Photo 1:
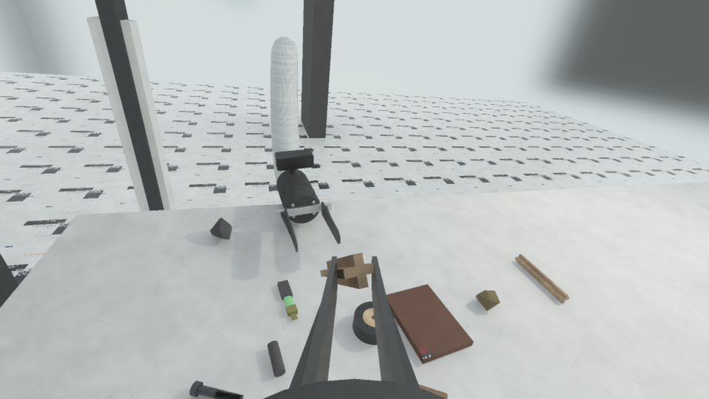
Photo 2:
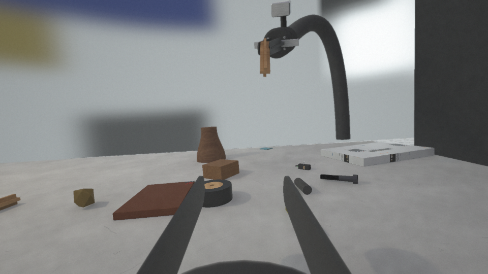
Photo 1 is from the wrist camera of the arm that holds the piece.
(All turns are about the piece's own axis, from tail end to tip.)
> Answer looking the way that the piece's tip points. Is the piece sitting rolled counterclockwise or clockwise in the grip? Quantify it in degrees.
Counterclockwise, 11 degrees
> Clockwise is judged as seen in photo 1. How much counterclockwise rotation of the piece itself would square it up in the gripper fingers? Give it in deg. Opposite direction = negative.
-11
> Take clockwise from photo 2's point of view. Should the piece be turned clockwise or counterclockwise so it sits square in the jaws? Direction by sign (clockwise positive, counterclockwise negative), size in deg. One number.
-11
